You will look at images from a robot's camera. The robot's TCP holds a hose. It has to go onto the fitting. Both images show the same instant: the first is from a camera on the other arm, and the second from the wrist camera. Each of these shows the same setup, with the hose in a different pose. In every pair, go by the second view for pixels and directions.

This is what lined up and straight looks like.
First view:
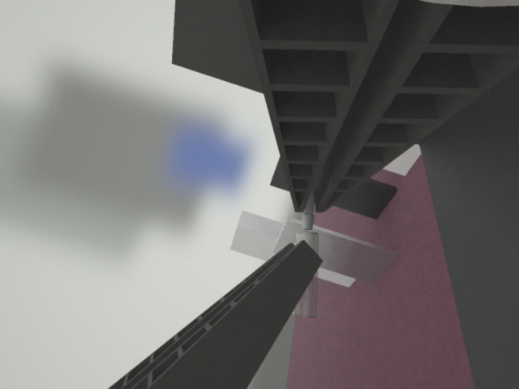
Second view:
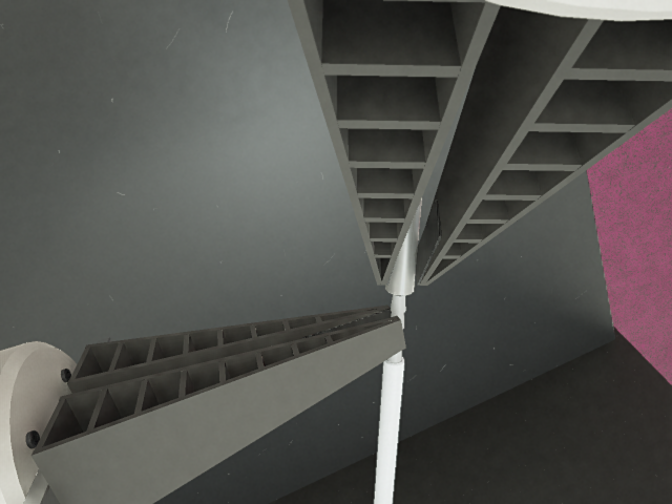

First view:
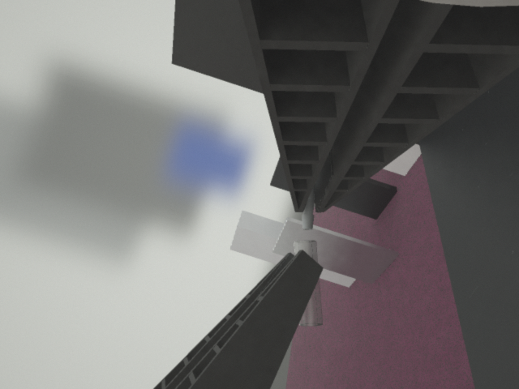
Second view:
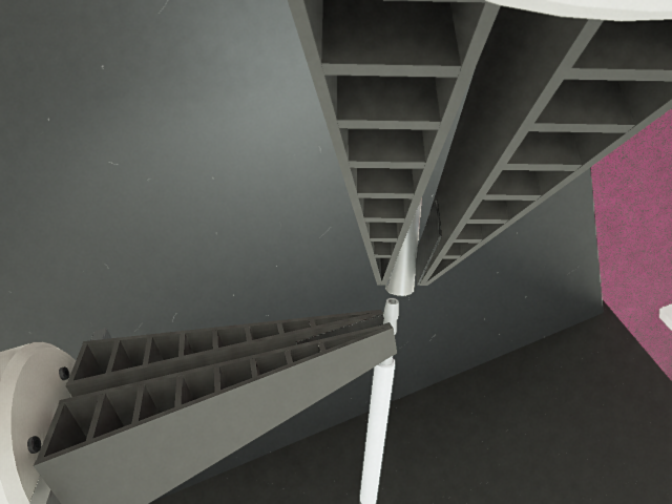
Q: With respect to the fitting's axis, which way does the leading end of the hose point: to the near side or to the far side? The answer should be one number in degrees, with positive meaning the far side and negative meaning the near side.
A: -5.5
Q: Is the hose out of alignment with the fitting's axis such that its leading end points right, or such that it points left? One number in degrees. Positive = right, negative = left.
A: 2.7
